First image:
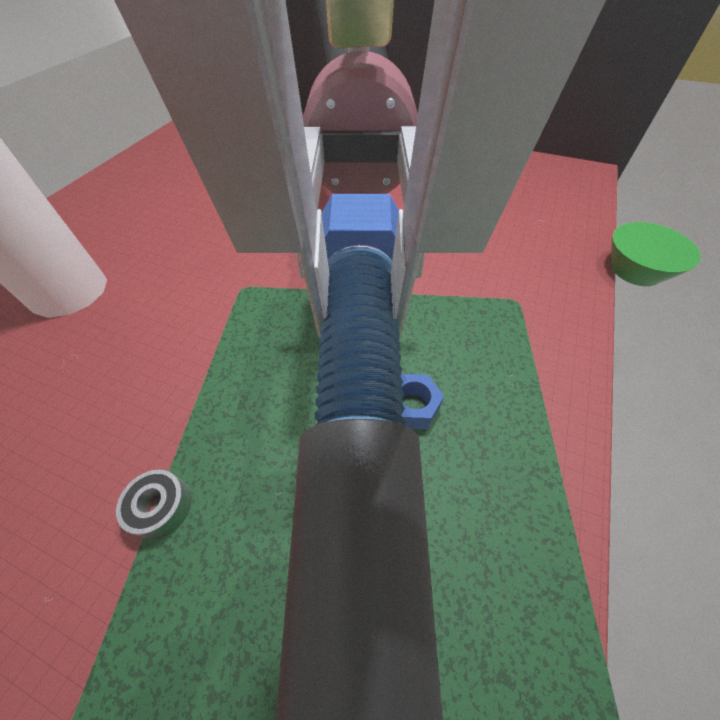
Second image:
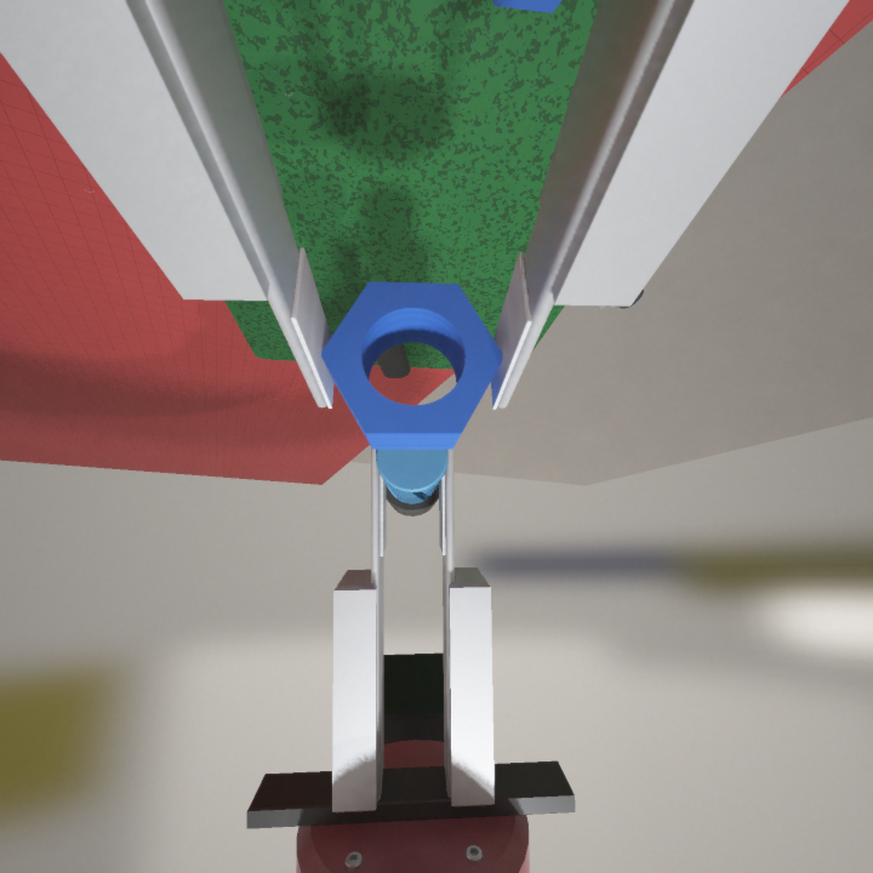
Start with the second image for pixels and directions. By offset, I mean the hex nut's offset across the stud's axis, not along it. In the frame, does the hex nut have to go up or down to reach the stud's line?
It has to go down in the frame.
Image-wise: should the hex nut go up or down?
Down
